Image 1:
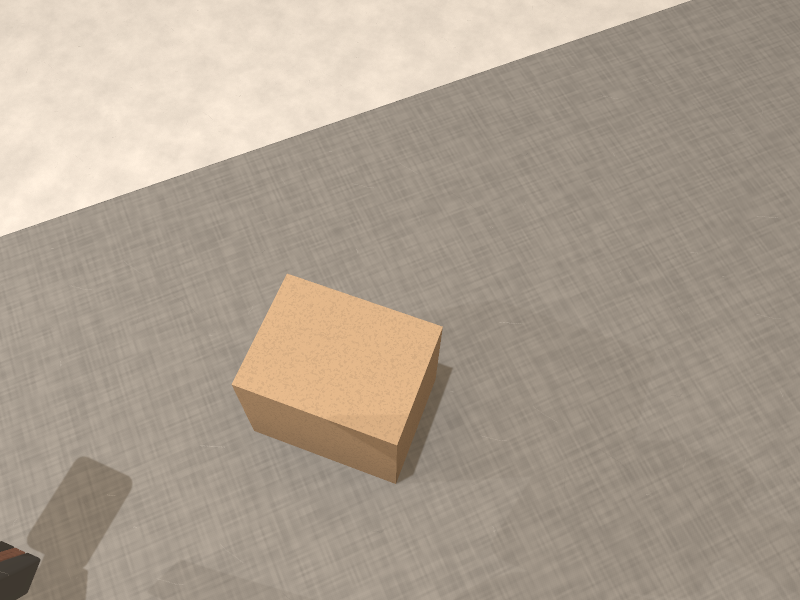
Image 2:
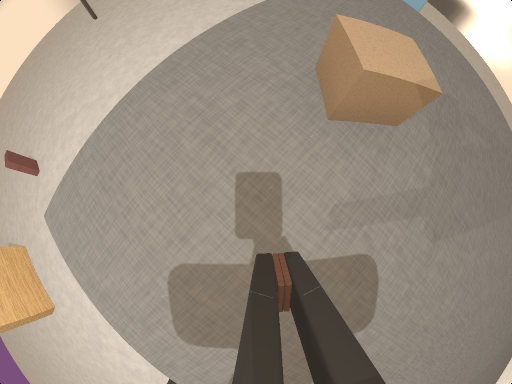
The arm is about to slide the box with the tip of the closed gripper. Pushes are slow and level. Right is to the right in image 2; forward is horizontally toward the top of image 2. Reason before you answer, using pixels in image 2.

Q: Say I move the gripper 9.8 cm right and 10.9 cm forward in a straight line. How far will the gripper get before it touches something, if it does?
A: Path of the gripper's tip: (277, 266) to (405, 89)
Height above the table: 4.4 cm to 4.4 cm
After 12.4 cm, a finger hits the box at (387, 91).
Answer: About 12.4 cm
